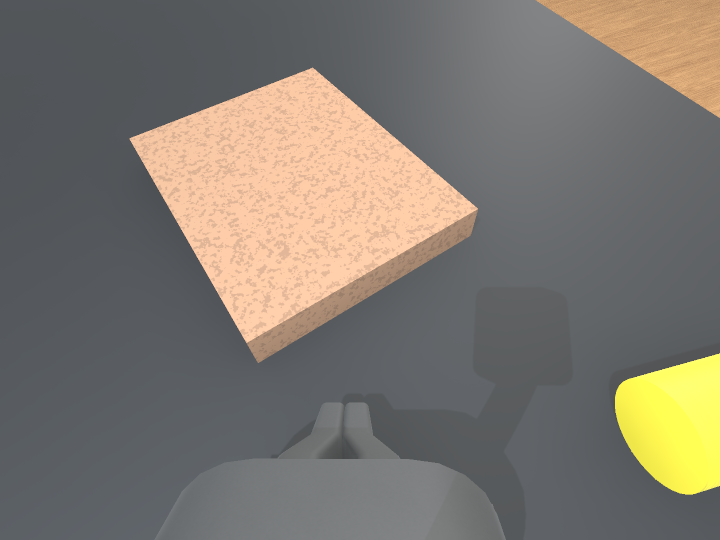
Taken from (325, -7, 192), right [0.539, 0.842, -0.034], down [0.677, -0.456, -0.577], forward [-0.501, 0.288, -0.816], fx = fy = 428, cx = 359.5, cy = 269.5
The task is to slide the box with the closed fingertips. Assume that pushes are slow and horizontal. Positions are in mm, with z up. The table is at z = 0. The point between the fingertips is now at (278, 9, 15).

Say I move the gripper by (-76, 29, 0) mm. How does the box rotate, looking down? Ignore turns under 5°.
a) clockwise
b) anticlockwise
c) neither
c
